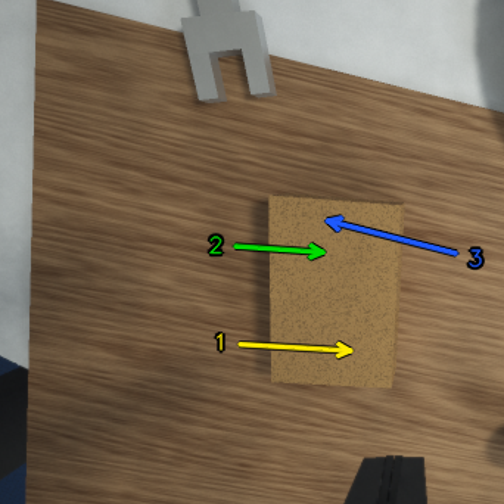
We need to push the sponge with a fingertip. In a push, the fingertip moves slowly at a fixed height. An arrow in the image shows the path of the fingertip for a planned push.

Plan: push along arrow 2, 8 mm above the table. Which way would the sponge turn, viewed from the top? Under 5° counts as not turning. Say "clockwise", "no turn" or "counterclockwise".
clockwise

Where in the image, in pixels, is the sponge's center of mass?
(339, 290)

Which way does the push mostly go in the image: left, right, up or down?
right

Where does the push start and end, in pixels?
From (235, 246) to (322, 252)
